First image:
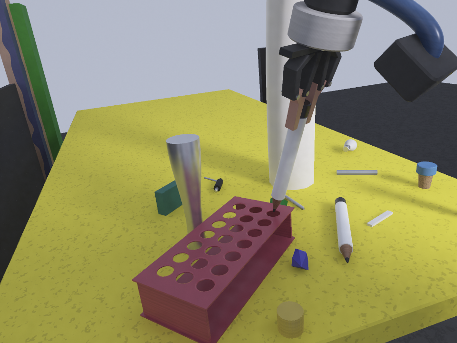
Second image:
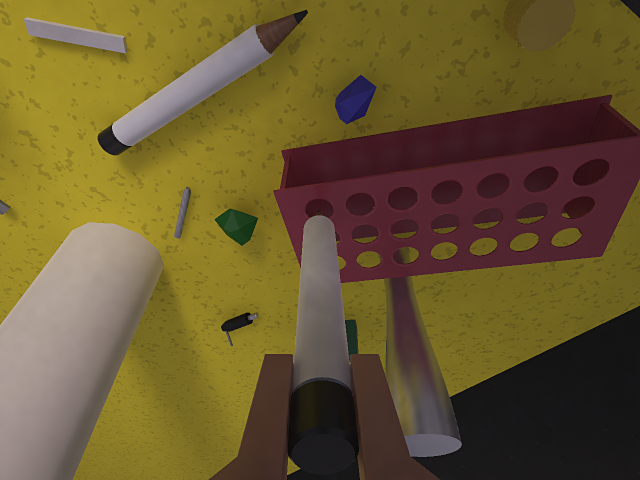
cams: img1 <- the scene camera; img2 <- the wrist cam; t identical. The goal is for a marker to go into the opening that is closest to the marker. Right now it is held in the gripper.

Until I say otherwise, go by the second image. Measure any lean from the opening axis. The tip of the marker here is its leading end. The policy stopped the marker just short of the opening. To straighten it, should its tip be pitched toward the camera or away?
Its tip should be pitched toward the camera.
